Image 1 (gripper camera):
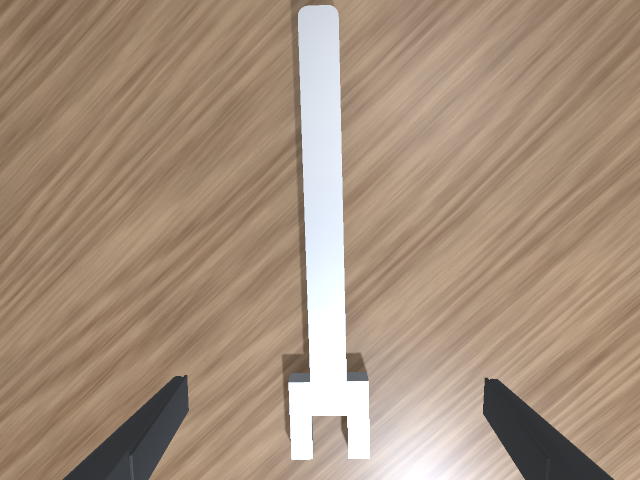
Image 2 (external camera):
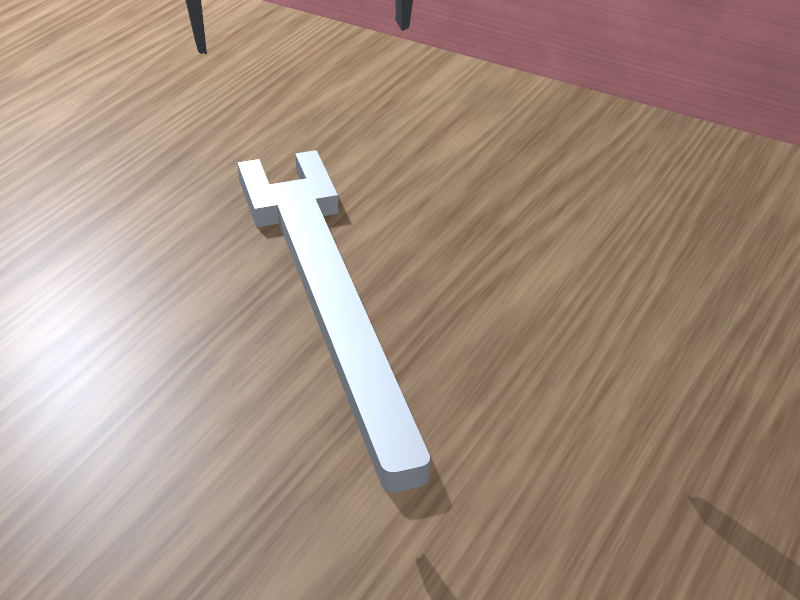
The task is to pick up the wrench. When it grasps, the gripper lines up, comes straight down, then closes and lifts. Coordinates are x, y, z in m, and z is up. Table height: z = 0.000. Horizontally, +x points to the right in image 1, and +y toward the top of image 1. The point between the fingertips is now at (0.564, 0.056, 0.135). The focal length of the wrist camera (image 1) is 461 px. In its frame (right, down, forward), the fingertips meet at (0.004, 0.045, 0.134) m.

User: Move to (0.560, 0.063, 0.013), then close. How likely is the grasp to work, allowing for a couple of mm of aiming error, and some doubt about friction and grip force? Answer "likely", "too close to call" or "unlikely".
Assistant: too close to call
